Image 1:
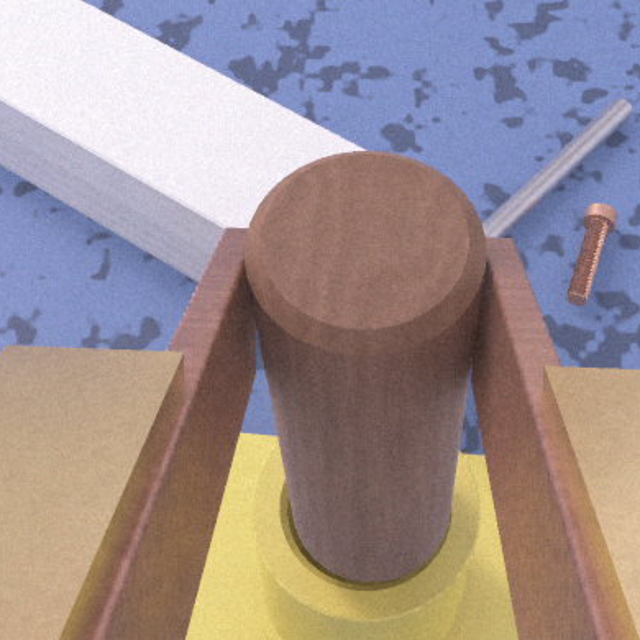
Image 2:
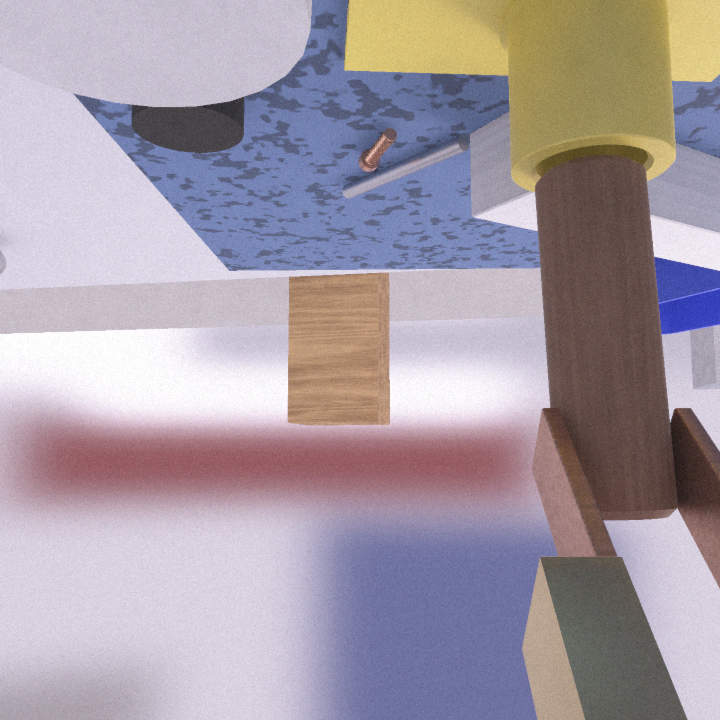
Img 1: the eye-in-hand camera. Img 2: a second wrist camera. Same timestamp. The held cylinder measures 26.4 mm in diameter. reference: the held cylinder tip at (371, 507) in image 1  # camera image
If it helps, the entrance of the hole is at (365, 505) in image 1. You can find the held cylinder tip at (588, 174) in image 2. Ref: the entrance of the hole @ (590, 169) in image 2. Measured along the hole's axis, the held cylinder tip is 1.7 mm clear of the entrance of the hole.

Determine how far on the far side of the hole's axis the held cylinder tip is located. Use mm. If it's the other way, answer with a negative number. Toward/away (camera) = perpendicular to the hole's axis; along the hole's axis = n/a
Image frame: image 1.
-1.0
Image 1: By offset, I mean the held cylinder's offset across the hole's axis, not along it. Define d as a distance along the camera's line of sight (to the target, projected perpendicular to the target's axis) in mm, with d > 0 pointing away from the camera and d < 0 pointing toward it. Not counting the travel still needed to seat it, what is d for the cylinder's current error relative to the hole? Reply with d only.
-1.0
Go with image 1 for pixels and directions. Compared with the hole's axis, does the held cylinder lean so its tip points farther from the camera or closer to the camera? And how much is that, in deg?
farther, 2 deg
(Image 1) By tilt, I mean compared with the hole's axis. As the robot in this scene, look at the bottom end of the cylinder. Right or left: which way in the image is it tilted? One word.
right
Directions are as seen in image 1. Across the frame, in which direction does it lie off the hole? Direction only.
right
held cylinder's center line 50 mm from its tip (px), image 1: (368, 376)
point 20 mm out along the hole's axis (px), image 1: (368, 457)
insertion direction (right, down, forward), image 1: [-0.02, 0.55, 0.84]
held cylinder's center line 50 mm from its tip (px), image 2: (605, 373)
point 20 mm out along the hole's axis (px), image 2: (594, 246)
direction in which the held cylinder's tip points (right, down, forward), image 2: [-0.03, -0.99, 0.15]
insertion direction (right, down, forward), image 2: [0.00, -0.99, 0.12]
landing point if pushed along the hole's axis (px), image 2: (588, 167)
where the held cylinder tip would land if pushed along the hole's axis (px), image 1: (371, 511)
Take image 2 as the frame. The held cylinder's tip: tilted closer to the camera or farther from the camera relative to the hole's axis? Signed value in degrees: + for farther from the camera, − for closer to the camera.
+1
